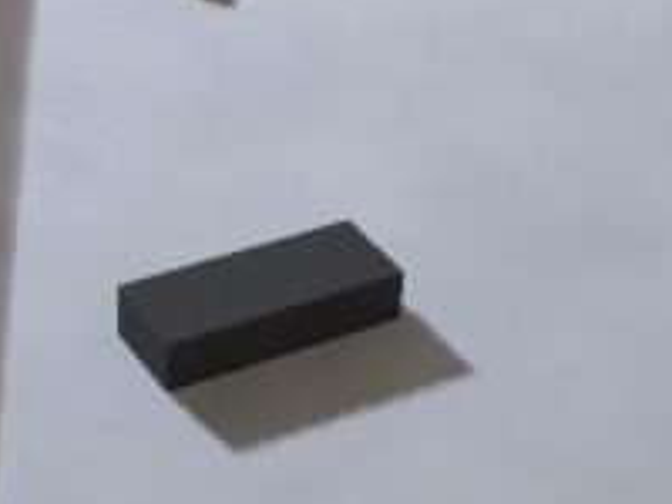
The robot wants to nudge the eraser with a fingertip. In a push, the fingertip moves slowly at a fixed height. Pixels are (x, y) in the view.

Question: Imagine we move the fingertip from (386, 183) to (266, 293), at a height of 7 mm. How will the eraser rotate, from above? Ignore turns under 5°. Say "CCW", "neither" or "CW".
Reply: CW
